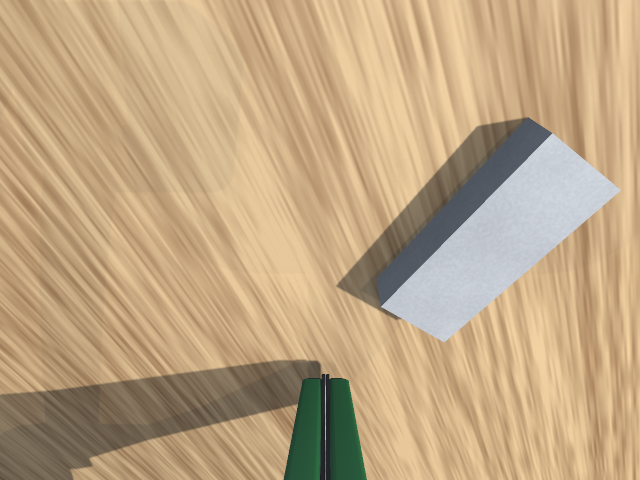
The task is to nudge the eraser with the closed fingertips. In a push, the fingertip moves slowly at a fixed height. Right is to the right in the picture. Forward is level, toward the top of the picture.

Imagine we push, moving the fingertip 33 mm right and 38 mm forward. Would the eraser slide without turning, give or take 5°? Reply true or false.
false
